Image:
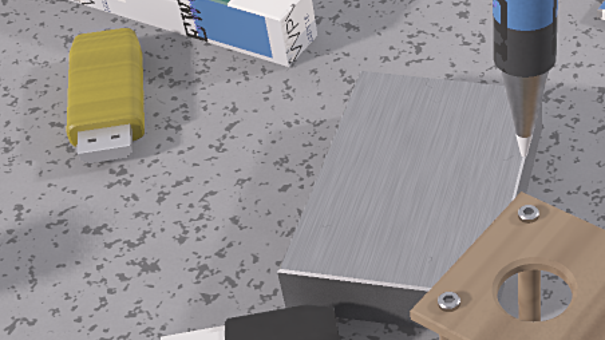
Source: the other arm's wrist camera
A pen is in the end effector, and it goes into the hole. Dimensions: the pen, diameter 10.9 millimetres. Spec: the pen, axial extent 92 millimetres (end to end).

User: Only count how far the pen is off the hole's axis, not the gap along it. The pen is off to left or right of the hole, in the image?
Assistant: Left
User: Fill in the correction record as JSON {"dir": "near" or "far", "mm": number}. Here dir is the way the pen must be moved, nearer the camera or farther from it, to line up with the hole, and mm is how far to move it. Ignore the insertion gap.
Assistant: {"dir": "near", "mm": 8.0}
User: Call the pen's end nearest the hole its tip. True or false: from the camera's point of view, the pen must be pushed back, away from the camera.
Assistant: False
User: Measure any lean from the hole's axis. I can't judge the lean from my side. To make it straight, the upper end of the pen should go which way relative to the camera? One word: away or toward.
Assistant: toward
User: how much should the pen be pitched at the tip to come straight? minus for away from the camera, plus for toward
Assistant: -2.0°
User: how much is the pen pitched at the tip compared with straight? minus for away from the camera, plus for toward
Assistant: +2.0°
